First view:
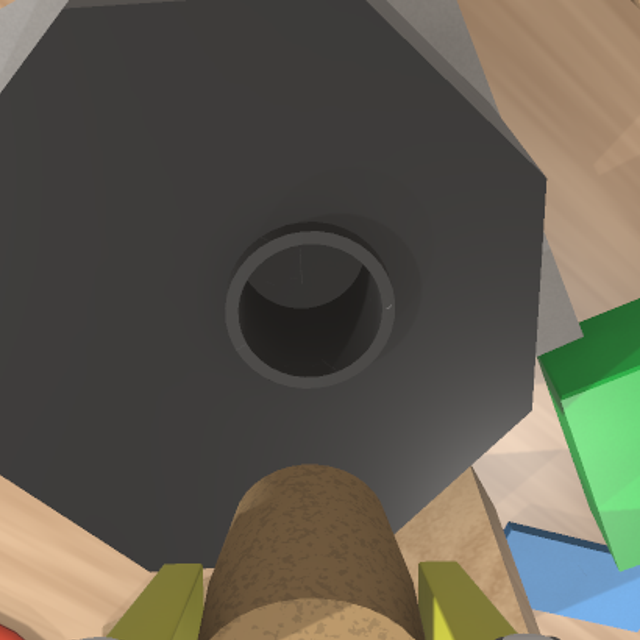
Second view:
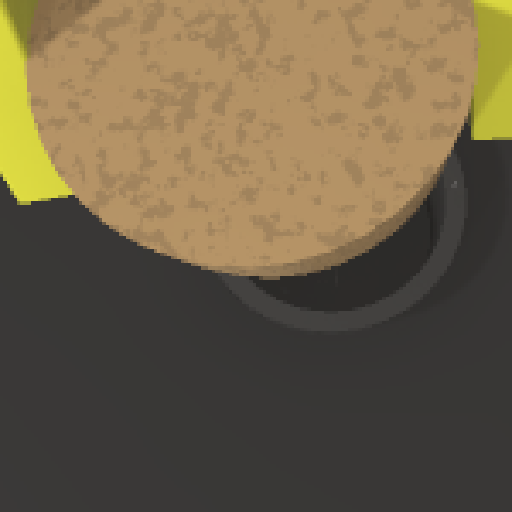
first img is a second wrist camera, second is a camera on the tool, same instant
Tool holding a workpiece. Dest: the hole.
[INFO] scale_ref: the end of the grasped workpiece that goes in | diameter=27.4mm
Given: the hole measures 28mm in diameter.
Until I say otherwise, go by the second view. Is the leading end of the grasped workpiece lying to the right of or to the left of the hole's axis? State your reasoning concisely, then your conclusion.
Leading end at (289, 138), hole at (331, 202)
Gap along the axis ≈ 68.3 mm
Pushed straight in, it lands at (304, 232)
Its miss has a component of 27.4 px to the left
Scale that way ≈ 8.16 px/mm
Offset = 27.4 / 8.16 = 3.4 mm
Final answer: left
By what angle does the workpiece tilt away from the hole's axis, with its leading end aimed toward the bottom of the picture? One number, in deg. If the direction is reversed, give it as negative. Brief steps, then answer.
Leading end at (289, 138)
30 mm back along its center line: (255, 65)
If it were straight, that would be at (277, 62)
The difference has a component of 1.7 px toward the bottom of the picture
At about 14.01 px/mm, that's 1.7 / 14.01 = 0.1 mm
Its tail end leans asin(0.1 / 30) = 0° that way
Final answer: 0
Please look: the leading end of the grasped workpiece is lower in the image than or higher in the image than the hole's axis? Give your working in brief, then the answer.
Leading end at (289, 138), hole at (331, 202)
Gap along the axis ≈ 68.3 mm
Pushed straight in, it lands at (304, 232)
Its miss has a component of 29.7 px toward the bottom of the picture
Scale that way ≈ 7.78 px/mm
Offset = 29.7 / 7.78 = 3.8 mm
Final answer: lower
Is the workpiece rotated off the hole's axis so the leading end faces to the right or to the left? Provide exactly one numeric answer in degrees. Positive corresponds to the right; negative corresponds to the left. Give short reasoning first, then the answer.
Leading end at (289, 138)
30 mm back along its center line: (255, 65)
If it were straight, that would be at (277, 62)
The difference has a component of 21.6 px to the left
At about 15.19 px/mm, that's 21.6 / 15.19 = 1.4 mm
Its tail end leans asin(1.4 / 30) = 3° that way, so its leading end points to the right
Final answer: 3
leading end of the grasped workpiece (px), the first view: (310, 529)
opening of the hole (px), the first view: (310, 312)
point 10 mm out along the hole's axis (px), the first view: (313, 334)
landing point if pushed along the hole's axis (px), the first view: (291, 329)
